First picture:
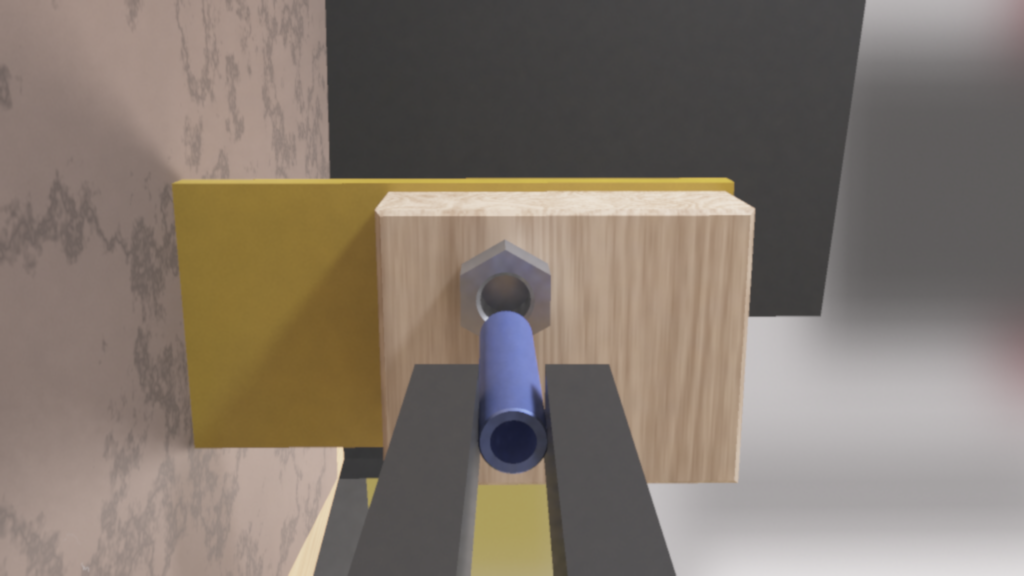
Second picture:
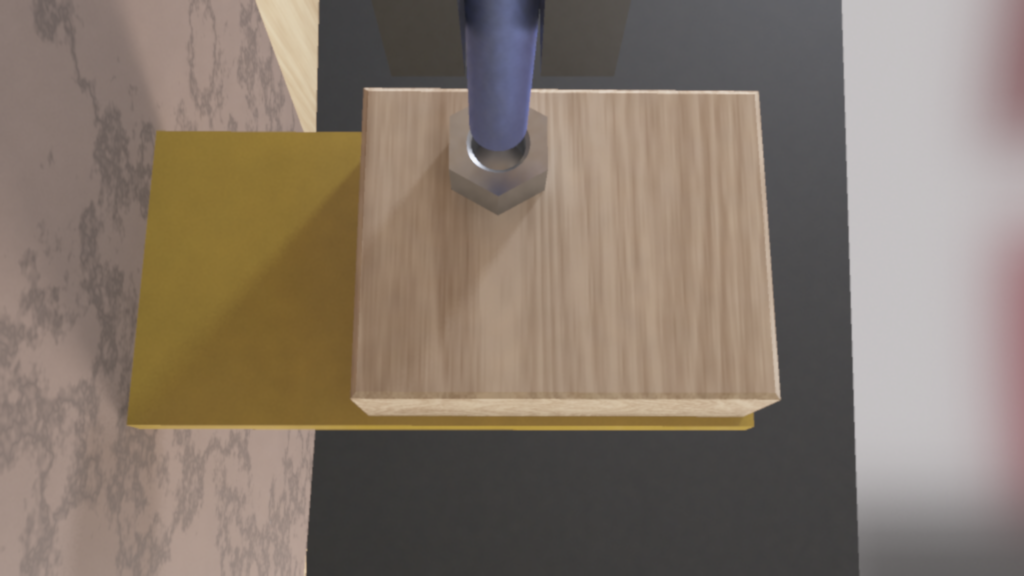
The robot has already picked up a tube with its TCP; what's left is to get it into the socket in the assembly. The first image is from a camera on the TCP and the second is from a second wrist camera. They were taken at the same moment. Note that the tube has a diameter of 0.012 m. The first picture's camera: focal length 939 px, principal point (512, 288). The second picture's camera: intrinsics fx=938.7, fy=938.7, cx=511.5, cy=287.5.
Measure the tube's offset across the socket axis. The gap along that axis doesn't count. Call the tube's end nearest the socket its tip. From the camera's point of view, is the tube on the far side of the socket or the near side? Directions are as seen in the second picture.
The near side

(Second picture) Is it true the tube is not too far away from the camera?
Yes
